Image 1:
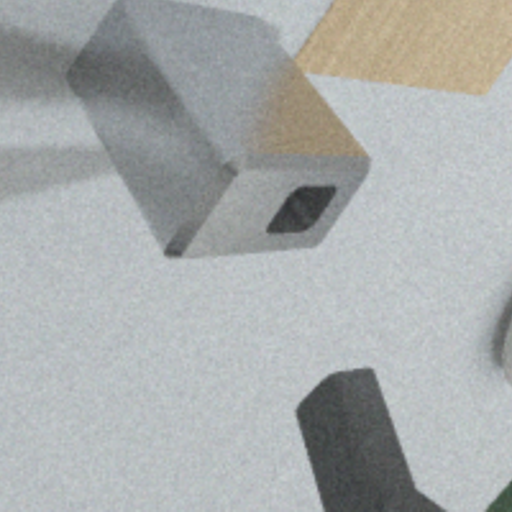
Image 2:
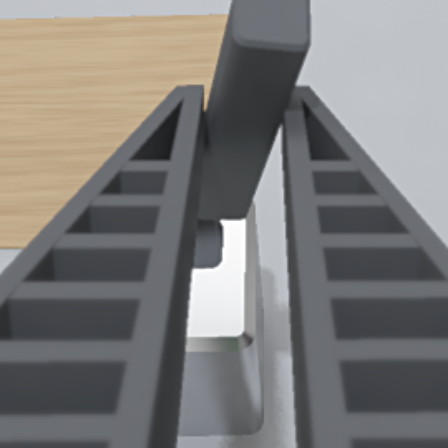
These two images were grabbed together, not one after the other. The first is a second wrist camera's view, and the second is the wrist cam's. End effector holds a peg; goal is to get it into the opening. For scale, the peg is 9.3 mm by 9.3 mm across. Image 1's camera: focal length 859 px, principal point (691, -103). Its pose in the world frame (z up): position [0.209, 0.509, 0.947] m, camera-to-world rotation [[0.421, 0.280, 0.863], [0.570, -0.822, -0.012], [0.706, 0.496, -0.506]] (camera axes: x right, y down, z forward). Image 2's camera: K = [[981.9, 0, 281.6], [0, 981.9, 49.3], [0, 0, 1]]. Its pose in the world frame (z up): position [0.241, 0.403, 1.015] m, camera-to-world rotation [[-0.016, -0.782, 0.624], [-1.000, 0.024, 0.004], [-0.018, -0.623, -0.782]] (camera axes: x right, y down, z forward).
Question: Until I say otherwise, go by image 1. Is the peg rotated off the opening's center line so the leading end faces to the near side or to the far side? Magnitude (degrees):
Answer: 3 deg to the near side

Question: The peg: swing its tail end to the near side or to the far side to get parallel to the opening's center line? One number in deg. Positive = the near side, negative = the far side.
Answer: 3

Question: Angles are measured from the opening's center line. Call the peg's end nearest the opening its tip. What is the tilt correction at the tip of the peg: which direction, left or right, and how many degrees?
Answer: Left, 12°

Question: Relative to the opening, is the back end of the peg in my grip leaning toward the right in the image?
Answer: No

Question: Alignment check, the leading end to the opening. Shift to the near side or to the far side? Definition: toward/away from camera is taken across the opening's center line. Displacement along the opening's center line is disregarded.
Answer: far side

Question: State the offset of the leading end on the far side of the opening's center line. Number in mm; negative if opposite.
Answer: -2

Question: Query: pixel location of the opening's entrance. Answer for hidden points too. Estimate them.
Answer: (302, 209)

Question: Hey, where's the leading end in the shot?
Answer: (334, 386)

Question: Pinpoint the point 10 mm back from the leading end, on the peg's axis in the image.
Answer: (355, 450)

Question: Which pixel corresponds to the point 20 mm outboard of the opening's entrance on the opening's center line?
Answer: (359, 289)

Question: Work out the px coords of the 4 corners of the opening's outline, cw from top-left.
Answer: (295, 185), (342, 185), (309, 231), (261, 235)

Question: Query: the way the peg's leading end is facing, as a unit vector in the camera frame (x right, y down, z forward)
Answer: [-0.54, -0.63, 0.56]

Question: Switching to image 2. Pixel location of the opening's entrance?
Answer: (195, 243)

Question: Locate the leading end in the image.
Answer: (218, 194)

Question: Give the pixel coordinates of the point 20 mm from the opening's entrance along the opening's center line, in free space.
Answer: (185, 189)

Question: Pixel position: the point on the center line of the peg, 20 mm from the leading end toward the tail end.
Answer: (236, 134)

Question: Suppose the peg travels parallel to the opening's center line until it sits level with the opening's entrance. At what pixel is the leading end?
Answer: (230, 282)

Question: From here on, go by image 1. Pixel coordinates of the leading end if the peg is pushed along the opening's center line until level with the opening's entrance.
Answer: (243, 242)
